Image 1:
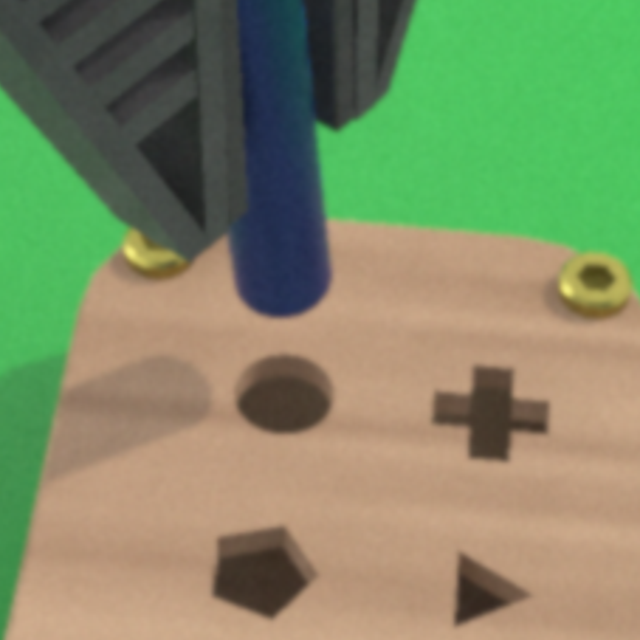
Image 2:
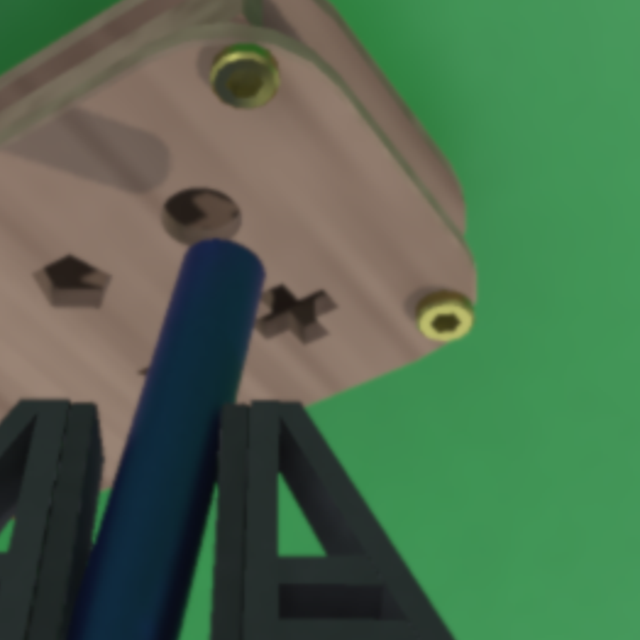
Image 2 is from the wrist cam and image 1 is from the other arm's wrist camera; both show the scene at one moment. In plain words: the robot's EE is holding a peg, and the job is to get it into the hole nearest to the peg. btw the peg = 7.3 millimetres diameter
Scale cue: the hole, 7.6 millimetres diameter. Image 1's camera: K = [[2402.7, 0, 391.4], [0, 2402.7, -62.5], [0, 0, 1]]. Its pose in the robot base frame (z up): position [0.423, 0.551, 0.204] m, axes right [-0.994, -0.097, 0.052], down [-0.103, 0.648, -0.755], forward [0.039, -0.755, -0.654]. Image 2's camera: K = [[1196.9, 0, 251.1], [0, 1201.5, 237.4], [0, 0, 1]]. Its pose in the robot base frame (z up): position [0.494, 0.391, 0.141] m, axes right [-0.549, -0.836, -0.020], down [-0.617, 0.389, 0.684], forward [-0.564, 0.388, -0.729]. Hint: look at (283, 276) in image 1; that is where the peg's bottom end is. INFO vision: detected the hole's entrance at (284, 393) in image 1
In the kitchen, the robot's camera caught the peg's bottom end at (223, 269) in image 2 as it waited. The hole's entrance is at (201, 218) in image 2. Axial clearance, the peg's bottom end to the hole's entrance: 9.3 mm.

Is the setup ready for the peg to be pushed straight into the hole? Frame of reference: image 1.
No. Tilt the peg's rear end 5 degrees right and 7 degrees away from the camera, pivoting on its leading end. Move the peg 3.5 mm towards the camera. Then push it straight in.

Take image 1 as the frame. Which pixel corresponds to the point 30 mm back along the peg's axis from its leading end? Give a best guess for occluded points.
(247, 15)

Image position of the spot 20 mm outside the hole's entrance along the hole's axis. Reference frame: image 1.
(290, 213)

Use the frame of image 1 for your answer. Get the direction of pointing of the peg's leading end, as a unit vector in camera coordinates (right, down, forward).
[0.04, 0.67, 0.74]

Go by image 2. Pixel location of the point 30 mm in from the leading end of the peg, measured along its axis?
(139, 578)

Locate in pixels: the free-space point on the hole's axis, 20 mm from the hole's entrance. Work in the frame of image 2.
(188, 385)

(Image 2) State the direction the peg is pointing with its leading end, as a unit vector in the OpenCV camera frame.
[0.17, -0.68, 0.72]

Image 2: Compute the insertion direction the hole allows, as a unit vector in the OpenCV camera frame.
[0.02, -0.68, 0.73]

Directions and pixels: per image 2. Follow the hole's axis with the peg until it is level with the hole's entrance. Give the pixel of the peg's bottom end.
(227, 198)

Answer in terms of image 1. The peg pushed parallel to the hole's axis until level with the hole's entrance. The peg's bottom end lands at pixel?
(280, 357)

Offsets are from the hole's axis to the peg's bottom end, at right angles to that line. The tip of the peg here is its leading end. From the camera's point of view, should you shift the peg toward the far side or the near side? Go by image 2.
The far side

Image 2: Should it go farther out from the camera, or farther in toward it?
Farther out from the camera, 2.7 mm.
